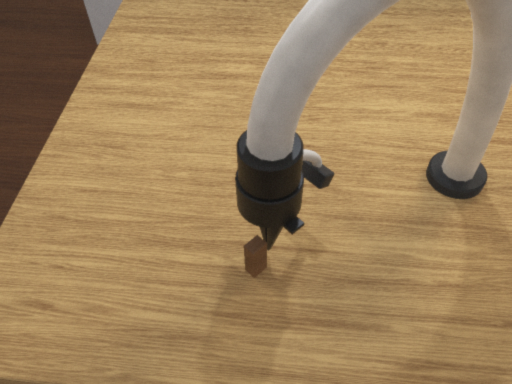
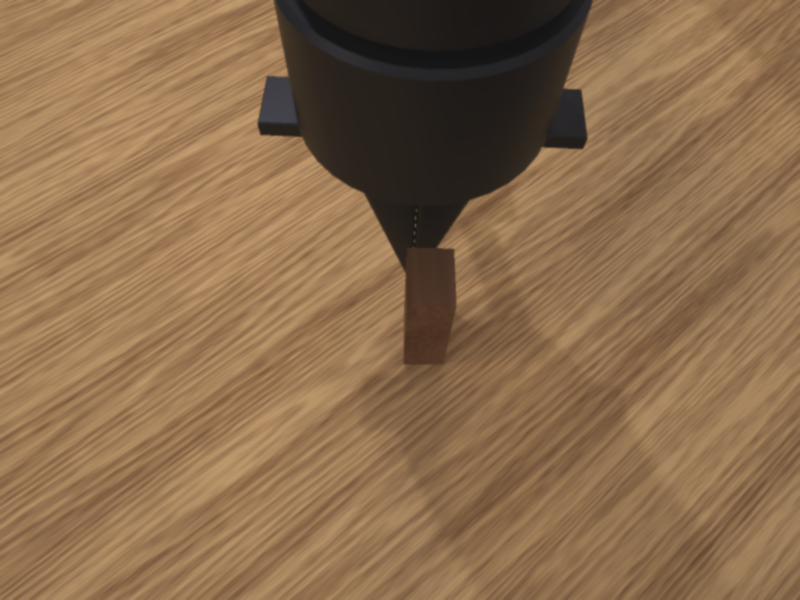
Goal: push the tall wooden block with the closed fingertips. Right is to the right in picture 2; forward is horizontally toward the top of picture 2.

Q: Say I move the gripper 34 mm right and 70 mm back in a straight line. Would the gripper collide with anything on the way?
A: Yes
